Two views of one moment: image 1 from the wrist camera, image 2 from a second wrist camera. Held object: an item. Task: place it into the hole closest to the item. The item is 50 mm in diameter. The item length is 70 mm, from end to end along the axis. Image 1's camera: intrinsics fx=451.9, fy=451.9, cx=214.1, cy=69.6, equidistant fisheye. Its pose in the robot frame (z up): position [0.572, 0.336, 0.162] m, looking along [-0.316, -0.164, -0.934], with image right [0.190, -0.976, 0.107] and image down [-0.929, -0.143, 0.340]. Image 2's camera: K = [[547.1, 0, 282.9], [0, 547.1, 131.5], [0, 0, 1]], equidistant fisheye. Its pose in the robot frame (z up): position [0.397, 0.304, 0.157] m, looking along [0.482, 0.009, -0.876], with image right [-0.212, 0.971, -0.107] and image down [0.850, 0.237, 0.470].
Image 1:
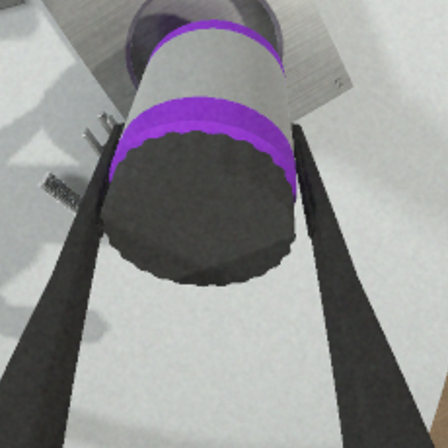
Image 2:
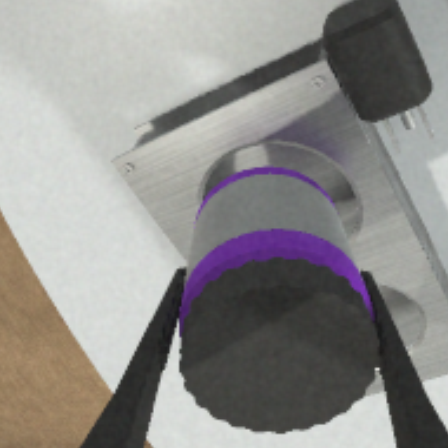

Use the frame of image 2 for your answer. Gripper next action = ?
Swing the item's back end 8° to the left and 13° away from the viewer, pivoting on its leading end. Shift the item 4.3 mm away from the viewer. Then push it straight in.
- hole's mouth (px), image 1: [205, 53]
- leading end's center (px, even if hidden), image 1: [215, 80]
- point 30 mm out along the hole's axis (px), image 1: [213, 81]
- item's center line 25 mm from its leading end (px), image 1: [210, 122]
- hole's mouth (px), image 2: [278, 214]
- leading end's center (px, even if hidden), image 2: [267, 232]
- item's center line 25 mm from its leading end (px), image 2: [270, 269]
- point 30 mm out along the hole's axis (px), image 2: [268, 267]
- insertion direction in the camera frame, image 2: [0.11, -0.47, 0.88]
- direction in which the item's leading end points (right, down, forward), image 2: [-0.07, -0.29, 0.95]
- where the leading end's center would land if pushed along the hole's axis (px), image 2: [273, 203]
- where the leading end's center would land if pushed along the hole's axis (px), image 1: [211, 64]

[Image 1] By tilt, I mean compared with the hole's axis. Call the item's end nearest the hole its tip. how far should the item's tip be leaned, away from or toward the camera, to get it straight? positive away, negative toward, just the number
+9°

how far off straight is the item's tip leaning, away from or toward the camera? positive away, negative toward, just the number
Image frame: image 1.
-9°

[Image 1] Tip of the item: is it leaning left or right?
Right.
